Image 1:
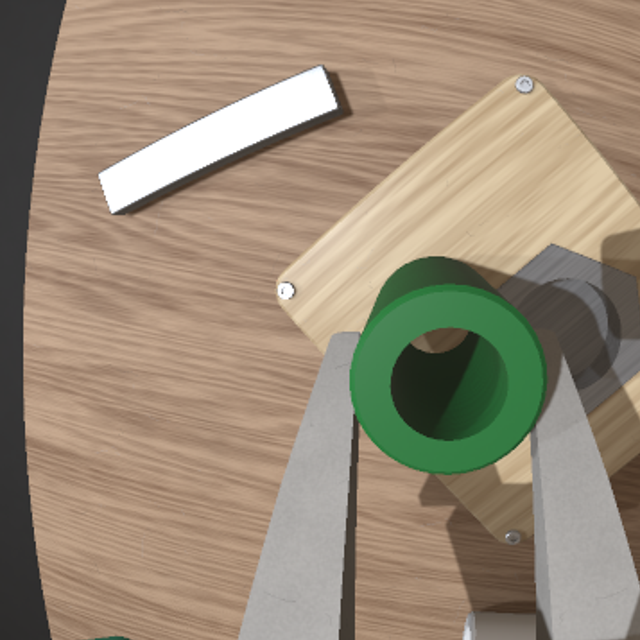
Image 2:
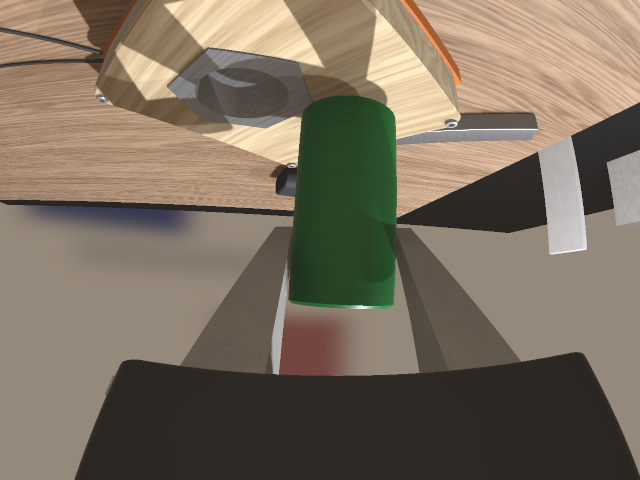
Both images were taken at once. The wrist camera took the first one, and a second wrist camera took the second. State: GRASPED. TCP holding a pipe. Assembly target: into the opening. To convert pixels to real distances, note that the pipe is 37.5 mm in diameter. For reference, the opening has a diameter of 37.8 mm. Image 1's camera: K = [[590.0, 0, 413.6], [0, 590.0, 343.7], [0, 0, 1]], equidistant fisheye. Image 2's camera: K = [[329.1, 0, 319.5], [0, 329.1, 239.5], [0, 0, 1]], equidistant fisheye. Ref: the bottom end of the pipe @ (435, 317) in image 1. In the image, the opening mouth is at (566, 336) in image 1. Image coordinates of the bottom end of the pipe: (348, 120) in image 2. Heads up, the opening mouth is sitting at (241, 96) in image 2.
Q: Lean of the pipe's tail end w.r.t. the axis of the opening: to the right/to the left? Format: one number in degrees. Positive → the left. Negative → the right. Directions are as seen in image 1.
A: -2
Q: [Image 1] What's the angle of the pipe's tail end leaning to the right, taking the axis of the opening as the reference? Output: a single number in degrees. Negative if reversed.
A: +2
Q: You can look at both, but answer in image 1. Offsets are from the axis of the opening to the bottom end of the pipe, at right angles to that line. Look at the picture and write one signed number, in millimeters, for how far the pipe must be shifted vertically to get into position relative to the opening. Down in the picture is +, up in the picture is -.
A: +7 mm
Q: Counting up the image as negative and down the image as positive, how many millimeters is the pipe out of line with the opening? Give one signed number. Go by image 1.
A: -7 mm
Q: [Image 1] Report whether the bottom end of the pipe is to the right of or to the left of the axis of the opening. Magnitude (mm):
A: Left, 42 mm
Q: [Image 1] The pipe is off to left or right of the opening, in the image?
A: Left
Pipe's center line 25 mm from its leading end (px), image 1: (439, 334)
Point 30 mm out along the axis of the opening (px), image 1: (590, 358)
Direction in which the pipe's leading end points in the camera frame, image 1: [0.00, -0.22, 0.98]
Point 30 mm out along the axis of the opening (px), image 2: (233, 165)
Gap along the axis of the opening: 7 mm
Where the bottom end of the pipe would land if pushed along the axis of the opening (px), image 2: (348, 106)
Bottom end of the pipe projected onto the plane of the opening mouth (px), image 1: (435, 314)
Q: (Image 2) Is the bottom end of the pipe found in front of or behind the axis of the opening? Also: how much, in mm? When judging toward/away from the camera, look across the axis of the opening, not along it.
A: Behind, 3 mm
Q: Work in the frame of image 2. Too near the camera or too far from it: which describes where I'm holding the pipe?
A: Too far from it.
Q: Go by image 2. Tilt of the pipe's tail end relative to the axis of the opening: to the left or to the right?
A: Left
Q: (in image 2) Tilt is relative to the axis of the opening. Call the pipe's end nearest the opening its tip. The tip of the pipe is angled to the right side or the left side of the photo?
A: It is angled to the right side.
